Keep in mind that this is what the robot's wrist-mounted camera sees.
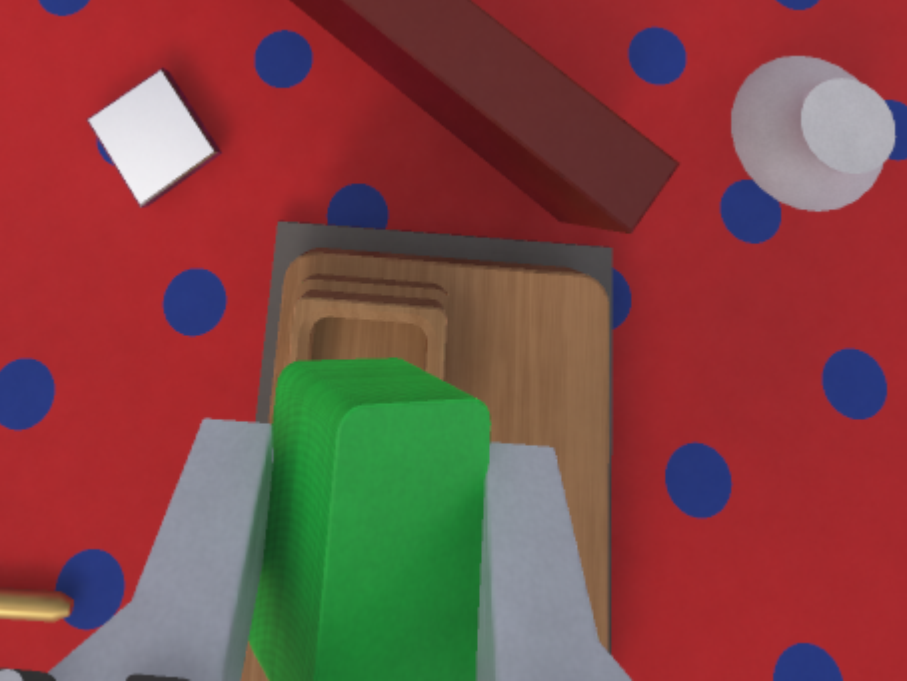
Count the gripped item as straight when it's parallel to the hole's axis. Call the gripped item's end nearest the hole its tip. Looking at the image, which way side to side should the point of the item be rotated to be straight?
Right

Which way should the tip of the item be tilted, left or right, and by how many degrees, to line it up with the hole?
Right, 27 degrees

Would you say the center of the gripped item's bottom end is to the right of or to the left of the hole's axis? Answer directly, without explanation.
Left

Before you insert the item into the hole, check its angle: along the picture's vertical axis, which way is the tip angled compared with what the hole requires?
Up

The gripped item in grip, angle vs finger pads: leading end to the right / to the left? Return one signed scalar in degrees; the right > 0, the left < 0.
-28

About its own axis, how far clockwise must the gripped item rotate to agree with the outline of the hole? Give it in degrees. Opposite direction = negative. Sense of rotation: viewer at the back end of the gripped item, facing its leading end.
0
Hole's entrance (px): (361, 429)
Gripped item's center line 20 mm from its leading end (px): (400, 560)
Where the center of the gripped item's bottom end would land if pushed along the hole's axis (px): (349, 427)
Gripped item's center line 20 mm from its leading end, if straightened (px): (323, 556)
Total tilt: 28°
